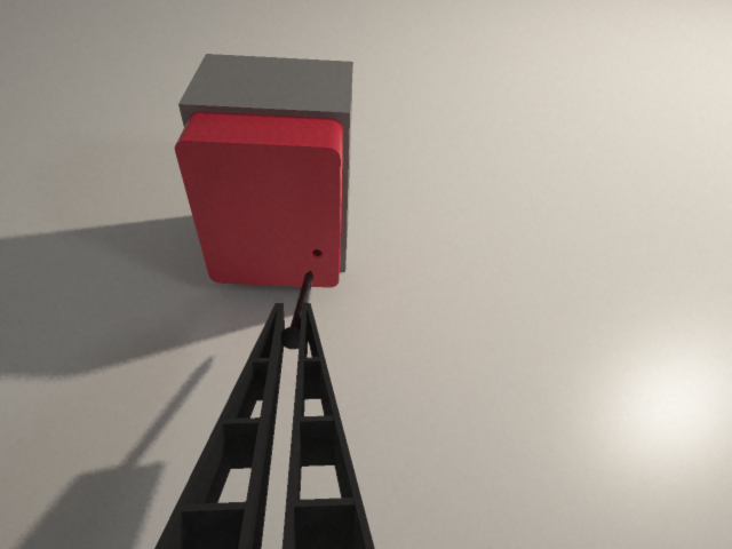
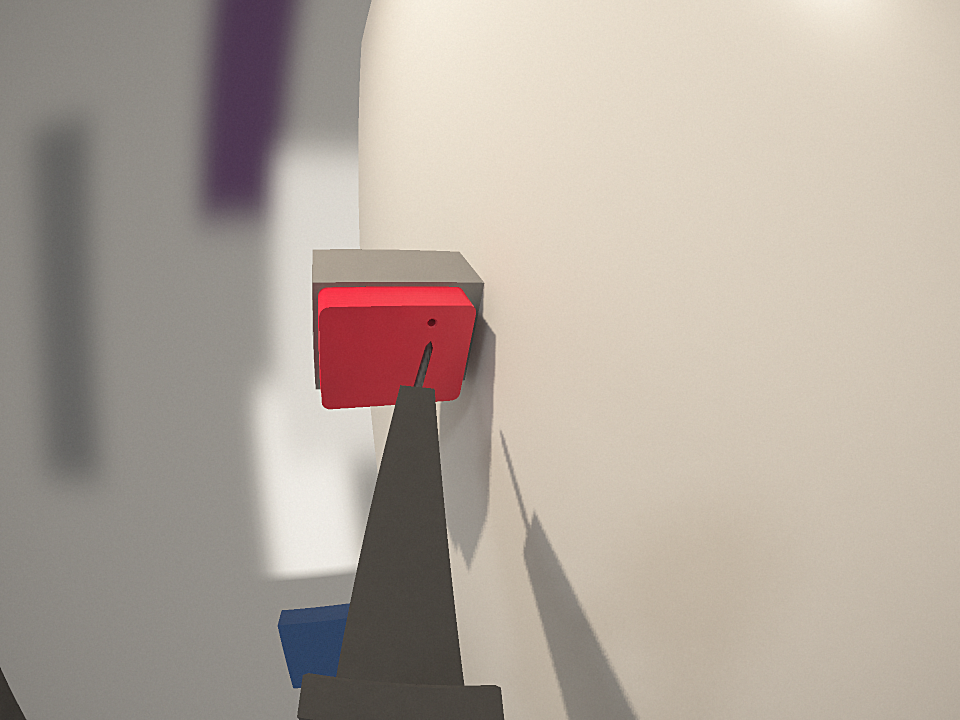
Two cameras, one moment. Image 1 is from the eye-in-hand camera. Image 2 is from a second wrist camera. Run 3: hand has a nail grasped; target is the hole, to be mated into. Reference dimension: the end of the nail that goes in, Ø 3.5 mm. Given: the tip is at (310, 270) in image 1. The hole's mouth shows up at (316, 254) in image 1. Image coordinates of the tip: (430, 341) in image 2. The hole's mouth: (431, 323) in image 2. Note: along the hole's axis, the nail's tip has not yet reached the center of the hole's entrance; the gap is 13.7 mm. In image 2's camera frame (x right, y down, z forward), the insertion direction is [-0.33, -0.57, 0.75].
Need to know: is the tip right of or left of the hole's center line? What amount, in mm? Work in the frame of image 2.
Left, 4.0 mm
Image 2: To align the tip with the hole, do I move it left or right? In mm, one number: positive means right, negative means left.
4.0
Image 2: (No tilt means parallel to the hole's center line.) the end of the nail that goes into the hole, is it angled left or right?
right
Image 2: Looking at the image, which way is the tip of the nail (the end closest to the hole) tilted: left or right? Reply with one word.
right
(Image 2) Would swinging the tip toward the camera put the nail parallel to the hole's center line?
Yes
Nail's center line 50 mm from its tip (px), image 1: (293, 334)
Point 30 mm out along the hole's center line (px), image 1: (310, 308)
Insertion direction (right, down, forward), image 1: [0.01, -0.73, 0.68]
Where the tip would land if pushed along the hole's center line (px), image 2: (423, 326)
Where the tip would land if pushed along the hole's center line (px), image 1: (313, 247)
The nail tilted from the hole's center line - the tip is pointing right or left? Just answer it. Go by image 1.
Right
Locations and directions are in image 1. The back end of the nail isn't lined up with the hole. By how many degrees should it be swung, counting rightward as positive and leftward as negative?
+3°
